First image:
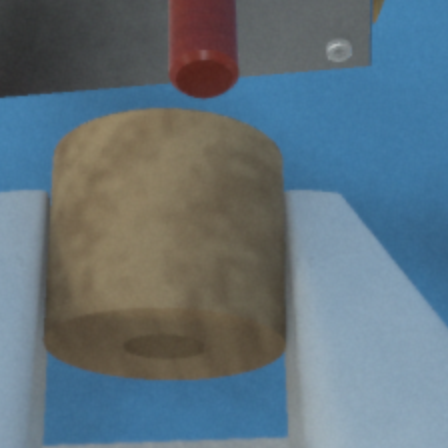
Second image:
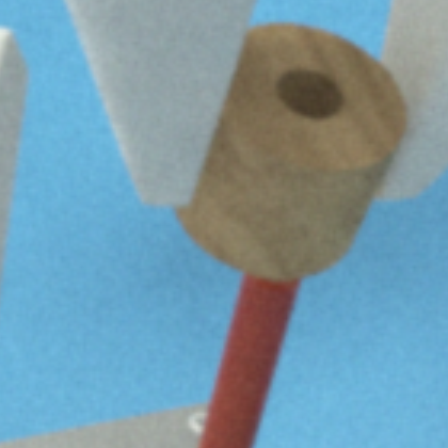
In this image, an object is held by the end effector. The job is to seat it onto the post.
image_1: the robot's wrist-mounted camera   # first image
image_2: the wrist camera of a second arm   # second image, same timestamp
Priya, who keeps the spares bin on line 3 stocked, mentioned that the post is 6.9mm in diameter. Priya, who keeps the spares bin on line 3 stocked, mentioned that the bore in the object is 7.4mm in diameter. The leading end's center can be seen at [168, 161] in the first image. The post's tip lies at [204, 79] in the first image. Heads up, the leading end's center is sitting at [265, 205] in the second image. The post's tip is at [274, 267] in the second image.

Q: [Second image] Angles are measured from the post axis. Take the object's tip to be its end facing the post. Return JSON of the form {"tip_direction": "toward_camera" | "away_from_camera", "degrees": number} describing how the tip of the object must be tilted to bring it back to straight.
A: {"tip_direction": "toward_camera", "degrees": 12}

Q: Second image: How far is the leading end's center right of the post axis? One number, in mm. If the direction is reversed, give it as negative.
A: -2.9

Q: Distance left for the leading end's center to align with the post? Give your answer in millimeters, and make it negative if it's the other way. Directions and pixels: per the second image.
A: -2.9

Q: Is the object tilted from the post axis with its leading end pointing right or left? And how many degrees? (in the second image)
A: 5 degrees left

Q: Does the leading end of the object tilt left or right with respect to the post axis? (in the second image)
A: Left

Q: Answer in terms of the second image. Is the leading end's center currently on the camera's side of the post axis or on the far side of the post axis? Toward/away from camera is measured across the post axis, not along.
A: Camera's side

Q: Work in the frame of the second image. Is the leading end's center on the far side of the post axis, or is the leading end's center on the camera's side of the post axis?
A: Camera's side
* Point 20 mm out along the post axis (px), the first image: [208, 246]
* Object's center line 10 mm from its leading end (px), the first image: [166, 259]
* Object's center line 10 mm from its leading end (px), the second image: [288, 146]
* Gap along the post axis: 9.8 mm
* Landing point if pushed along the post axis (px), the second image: [247, 272]
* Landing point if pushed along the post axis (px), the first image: [168, 83]

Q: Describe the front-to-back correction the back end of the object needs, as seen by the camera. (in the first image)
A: Leaning toward the camera

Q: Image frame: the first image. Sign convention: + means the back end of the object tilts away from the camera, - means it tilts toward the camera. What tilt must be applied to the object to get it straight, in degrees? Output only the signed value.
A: -13
